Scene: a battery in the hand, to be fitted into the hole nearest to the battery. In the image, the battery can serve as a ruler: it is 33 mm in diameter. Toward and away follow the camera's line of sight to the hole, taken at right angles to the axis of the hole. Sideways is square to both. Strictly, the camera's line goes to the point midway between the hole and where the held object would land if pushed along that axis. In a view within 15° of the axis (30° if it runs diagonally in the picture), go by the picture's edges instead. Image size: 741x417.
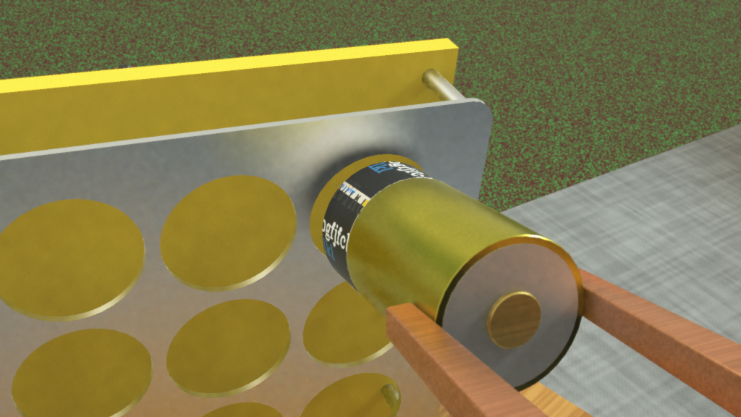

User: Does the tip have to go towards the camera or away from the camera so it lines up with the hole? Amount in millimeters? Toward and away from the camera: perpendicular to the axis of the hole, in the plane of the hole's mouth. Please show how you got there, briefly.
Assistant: Tip at (384, 225), hole at (371, 211)
Gap along the axis ≈ 9.0 mm
Pushed straight in, it lands at (369, 206)
Its miss has a component of 5.6 px towards the camera
Scale that way ≈ 2.89 px/mm
Offset = 5.6 / 2.89 = 1.9 mm
So: away, 1.9 mm
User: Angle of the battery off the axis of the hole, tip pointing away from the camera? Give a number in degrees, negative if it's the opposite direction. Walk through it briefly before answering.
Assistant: If it were straight, the battery would be seen about 43° from end-on
It's seen about 29° from end-on
Its rear end leans 43 - 29 = 14° towards the camera, so its tip points away from the camera
So: 14
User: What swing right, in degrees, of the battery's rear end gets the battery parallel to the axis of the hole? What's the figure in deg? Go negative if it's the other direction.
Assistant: -9
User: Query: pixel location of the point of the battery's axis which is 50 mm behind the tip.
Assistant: (483, 297)
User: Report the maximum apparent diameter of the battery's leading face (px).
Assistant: 132 px
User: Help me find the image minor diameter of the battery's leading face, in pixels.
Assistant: 114 px
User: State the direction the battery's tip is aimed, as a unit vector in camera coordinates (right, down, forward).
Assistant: [-0.39, -0.27, 0.88]
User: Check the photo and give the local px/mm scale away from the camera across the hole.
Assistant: 2.9
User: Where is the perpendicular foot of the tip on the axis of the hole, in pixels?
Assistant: (386, 231)
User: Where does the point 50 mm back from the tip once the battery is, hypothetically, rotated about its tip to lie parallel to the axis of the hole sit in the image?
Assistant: (481, 358)
